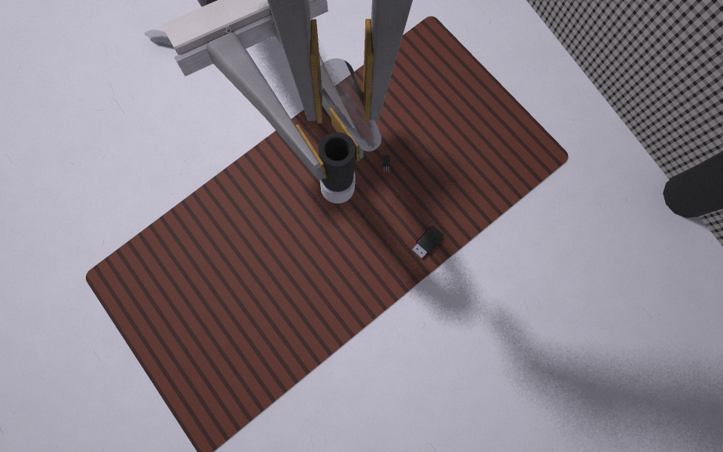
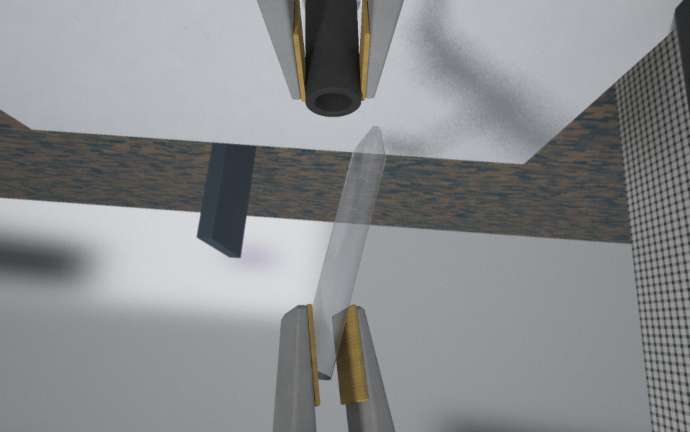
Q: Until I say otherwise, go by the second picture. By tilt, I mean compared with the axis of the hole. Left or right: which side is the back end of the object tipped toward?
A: Left
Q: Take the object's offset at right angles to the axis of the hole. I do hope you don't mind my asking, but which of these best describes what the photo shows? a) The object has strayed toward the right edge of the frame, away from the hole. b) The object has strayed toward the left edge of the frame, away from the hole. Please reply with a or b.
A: a
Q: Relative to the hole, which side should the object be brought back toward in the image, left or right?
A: Left
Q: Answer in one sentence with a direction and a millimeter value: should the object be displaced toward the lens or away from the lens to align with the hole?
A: It should be displaced 10.7 mm toward the lens.
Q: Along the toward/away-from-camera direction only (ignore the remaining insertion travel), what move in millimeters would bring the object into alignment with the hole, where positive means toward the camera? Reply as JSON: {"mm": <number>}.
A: {"mm": 10.7}
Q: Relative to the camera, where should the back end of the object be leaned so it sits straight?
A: Toward the camera
